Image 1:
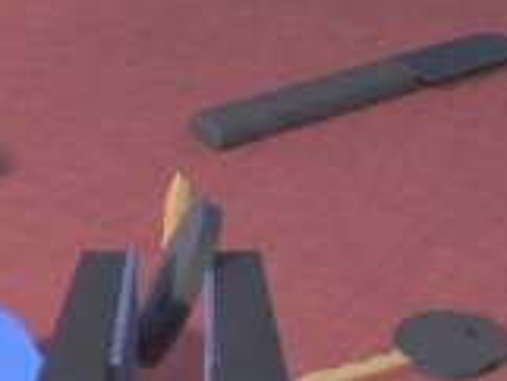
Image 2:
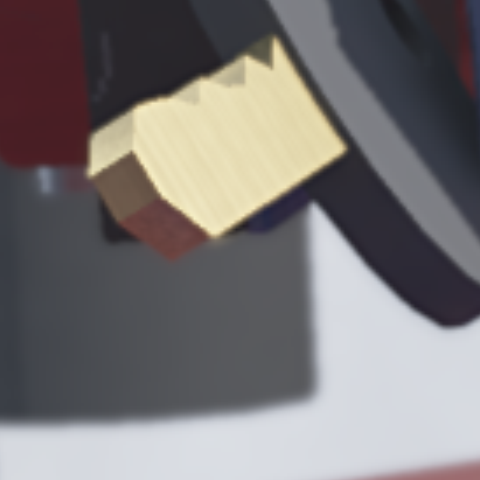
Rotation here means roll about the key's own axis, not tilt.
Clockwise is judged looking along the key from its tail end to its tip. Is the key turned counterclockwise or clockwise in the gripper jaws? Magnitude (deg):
Clockwise, 27°
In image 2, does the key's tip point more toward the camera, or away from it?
Toward
